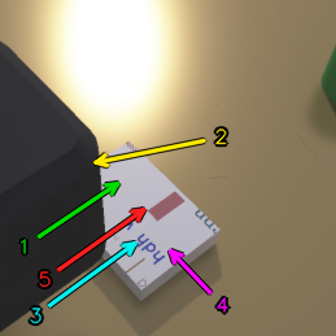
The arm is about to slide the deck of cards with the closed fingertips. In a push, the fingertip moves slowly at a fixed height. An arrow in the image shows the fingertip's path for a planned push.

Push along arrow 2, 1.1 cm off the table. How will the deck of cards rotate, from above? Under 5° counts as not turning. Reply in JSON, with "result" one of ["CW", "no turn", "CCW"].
{"result": "CCW"}

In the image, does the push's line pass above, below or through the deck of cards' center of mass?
Above it

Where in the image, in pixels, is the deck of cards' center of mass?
(134, 216)

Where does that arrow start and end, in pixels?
From (203, 140) to (96, 162)
